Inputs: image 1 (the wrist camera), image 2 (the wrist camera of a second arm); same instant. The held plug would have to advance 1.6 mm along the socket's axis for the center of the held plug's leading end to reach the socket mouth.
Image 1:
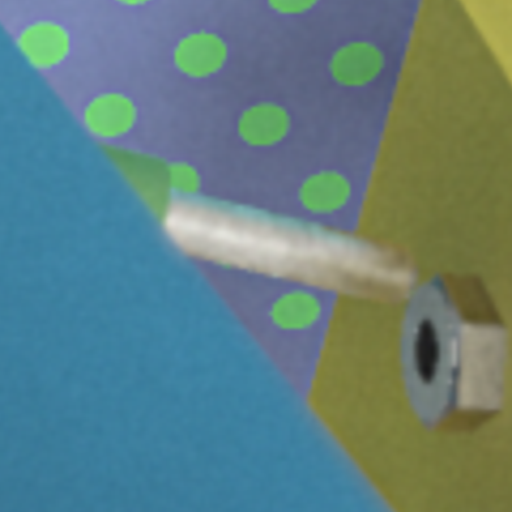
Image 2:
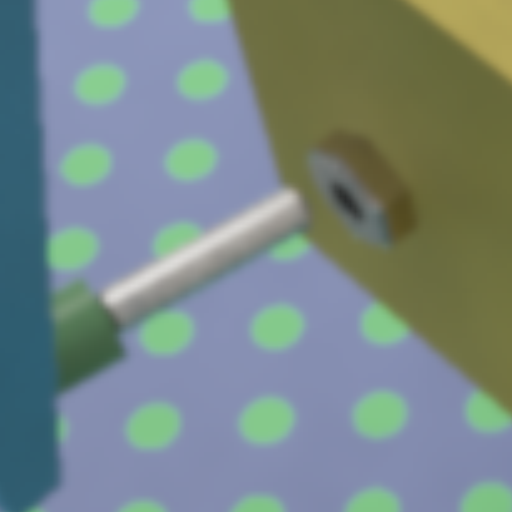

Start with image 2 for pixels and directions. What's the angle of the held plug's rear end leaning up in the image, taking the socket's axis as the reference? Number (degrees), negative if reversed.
8

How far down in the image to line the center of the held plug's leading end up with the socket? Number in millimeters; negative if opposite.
1.9

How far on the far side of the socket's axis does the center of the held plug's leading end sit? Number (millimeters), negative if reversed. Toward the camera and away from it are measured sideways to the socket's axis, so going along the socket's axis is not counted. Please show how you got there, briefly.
Image 2: tip at [305, 204], socket at [347, 201]
Image 1: tip at [406, 277], socket at [427, 351]
Let g be the gap along the axis, d the offset away from image 2's camera, and s the offset downward in image 2
s ≈ -1.9 mm
In image 2 it looks 2.8 mm out along the axis: 0.96 g + 0.29 d = 2.8
In image 1 it looks -4.7 mm across the axis (down is positive): -0.96 d + 0.27 s = -4.7
Solving: g = 1.6 mm, d = 4.4 mm
So: 4.4

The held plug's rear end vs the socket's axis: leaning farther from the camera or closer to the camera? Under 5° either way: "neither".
farther

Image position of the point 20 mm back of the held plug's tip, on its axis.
[81, 330]

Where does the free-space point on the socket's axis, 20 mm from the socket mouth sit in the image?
[145, 354]

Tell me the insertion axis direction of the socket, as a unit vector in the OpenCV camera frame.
[0.67, -0.56, 0.48]

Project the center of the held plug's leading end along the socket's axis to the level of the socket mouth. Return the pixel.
[320, 192]

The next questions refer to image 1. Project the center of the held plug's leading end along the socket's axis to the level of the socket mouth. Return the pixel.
[431, 279]

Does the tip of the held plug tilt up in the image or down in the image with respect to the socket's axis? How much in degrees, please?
down, 9°

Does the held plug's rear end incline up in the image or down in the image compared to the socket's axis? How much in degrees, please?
up, 9°

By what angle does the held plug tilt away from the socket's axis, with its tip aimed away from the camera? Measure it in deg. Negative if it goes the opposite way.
5

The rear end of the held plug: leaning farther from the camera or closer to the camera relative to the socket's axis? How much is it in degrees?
closer, 5°
